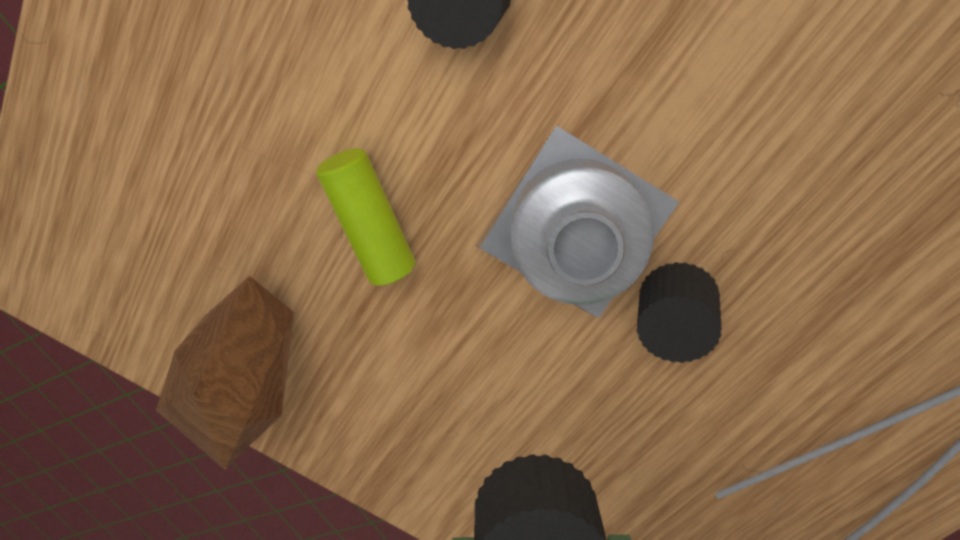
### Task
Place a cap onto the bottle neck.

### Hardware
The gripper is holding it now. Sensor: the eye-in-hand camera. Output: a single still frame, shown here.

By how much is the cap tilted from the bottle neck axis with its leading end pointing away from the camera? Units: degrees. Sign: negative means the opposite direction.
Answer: -1
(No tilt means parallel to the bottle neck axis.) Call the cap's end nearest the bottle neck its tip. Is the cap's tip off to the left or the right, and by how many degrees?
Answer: The left, 2°
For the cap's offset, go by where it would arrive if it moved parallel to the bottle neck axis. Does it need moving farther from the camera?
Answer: No.
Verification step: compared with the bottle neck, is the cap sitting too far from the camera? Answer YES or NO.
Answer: YES
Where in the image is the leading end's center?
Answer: (535, 508)
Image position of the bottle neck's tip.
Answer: (585, 249)
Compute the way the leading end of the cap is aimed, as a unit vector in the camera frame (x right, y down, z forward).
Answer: [0.00, -0.29, 0.96]
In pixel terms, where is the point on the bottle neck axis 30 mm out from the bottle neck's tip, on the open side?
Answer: (594, 277)
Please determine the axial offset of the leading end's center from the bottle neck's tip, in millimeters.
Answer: 79.2
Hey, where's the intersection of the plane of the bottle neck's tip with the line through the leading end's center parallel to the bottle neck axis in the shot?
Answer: (530, 371)
